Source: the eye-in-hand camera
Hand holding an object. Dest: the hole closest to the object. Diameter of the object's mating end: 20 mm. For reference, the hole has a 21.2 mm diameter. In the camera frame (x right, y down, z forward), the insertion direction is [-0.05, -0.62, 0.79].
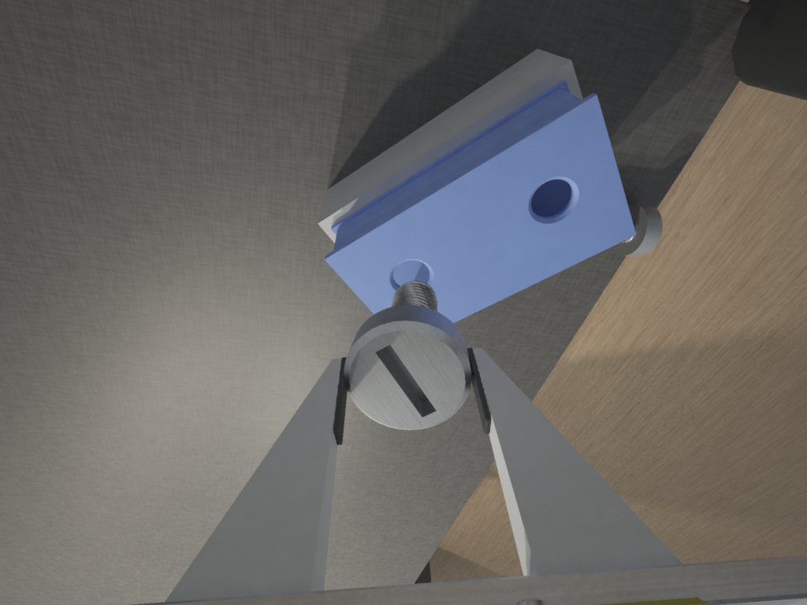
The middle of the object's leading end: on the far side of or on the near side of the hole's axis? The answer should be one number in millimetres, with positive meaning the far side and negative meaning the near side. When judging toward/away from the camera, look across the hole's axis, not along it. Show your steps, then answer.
Tip at (415, 300), hole at (411, 277)
Gap along the axis ≈ 46.9 mm
Pushed straight in, it lands at (409, 247)
Its miss has a component of 30.5 px to the near side
Scale that way ≈ 1.53 px/mm
Offset = 30.5 / 1.53 = 19.9 mm
Answer: -19.9

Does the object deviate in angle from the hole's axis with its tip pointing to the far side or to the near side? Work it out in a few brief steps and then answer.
If it were straight, the object would be seen about 38° from end-on
It's seen about 22° from end-on
Its tail end leans 38 - 22 = 16° to the near side, so its tip points to the far side
Answer: Far side

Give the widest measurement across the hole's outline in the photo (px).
37 px

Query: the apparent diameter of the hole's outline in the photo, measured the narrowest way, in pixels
30 px

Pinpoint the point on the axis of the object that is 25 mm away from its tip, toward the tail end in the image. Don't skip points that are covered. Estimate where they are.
(412, 325)

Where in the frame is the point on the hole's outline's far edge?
(413, 292)

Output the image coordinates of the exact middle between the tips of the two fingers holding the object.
(407, 359)

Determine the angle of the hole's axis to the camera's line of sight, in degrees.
35 degrees

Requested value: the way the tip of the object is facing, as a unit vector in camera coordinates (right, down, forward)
[0.07, -0.38, 0.92]

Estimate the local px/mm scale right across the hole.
1.8

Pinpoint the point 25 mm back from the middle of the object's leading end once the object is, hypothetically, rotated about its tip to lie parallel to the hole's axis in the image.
(419, 339)
